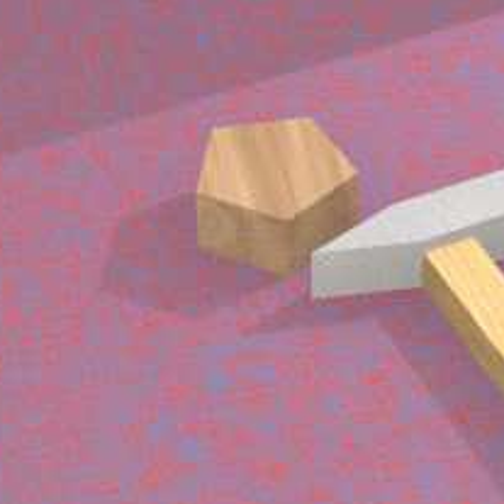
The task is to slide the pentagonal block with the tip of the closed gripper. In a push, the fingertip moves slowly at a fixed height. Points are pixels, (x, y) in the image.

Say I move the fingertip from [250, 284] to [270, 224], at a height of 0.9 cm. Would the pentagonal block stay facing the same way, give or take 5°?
Yes.
